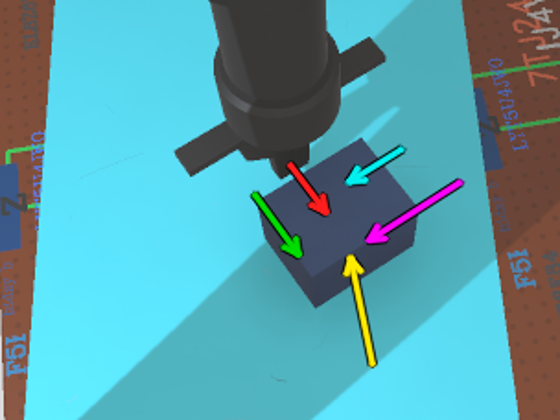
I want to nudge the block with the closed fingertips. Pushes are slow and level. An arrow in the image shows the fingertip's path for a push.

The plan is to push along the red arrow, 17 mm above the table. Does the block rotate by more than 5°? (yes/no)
no
